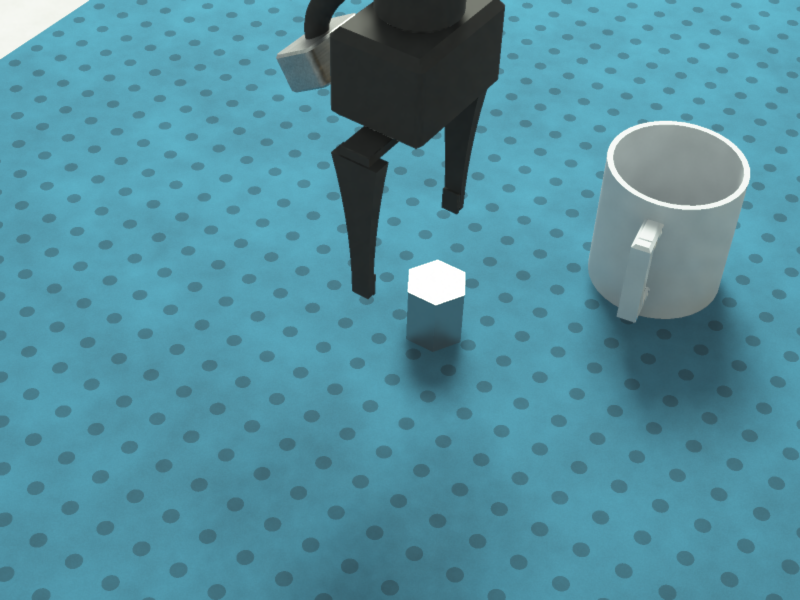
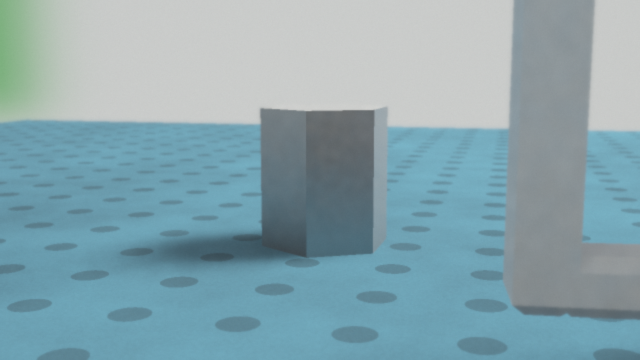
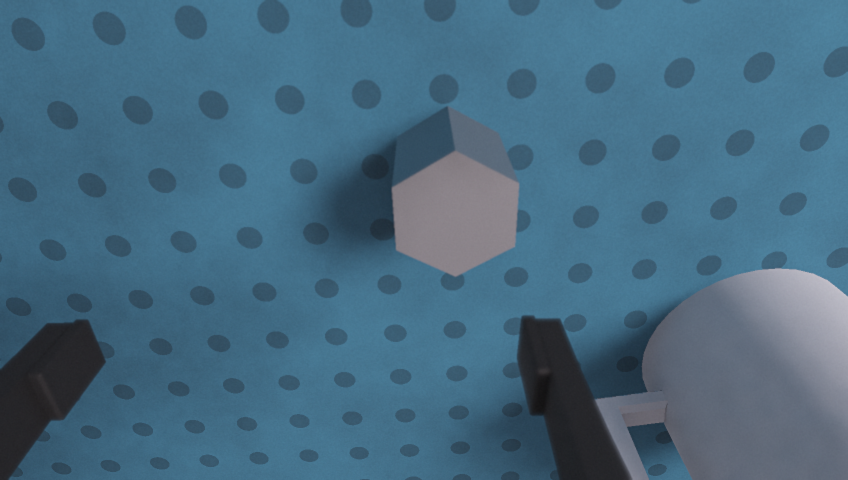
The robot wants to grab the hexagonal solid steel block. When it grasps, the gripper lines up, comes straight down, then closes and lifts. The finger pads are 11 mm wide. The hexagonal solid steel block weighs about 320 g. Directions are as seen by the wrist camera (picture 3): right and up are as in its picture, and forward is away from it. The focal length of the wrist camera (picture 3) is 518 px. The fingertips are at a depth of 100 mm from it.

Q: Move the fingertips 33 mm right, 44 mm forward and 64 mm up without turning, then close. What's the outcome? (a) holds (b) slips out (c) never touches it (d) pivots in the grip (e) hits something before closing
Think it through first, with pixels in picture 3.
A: Open fingertips: [315, 79] and [606, 77]
Their height above the table: 21 mm
Way in: clear.
Between the pads: nothing. They close 8 mm to the side of it.
Answer: c
